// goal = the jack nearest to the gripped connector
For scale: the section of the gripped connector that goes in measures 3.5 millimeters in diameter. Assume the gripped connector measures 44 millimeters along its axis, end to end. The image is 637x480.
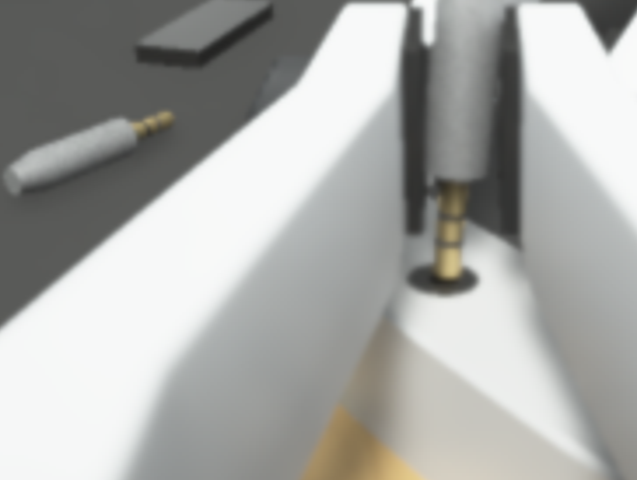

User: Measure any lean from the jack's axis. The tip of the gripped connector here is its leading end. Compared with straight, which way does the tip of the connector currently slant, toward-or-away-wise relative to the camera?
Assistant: Toward the camera
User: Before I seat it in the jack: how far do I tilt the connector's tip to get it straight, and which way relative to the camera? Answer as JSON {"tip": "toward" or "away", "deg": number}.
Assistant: {"tip": "away", "deg": 4}
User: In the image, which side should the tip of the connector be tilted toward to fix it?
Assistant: Right
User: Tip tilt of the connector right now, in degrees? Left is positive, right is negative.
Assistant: +3°
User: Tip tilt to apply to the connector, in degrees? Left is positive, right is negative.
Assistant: -3°
